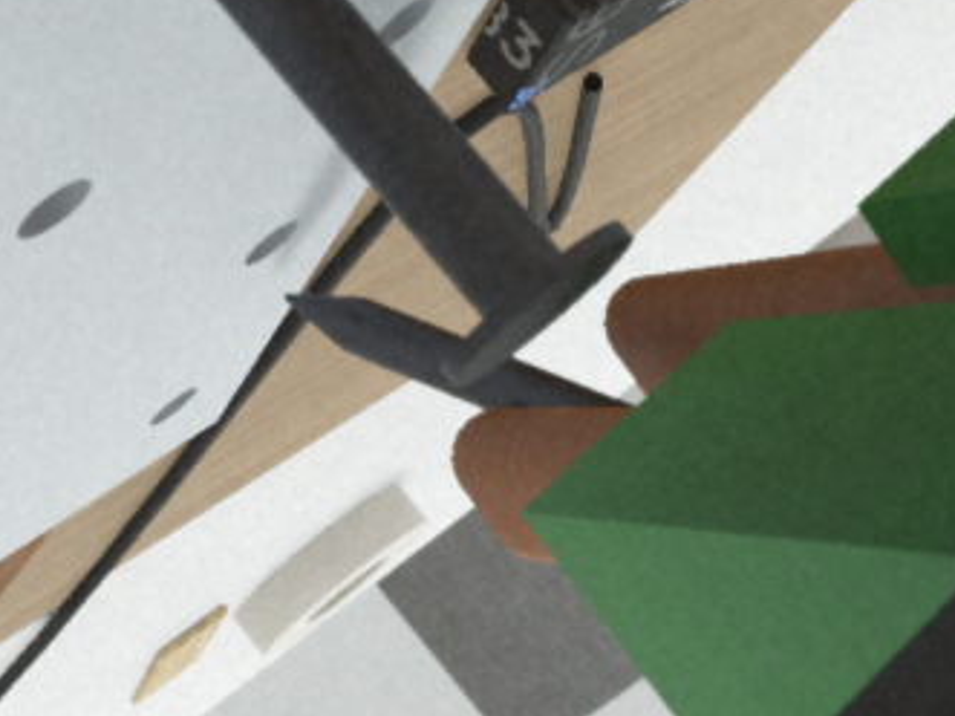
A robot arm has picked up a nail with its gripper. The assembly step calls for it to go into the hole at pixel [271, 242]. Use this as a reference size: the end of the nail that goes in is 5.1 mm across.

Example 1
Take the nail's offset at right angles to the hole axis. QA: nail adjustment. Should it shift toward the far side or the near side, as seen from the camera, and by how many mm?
Near side, 11.3 mm
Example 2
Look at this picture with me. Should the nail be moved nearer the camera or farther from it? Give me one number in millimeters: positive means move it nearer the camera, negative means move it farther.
+11.3 mm
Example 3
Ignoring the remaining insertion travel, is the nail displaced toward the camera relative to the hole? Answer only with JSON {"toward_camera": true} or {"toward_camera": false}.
{"toward_camera": false}
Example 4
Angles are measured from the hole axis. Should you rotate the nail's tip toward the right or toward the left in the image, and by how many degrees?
Toward the right, 24°
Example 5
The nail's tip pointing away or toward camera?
away
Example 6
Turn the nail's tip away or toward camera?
toward
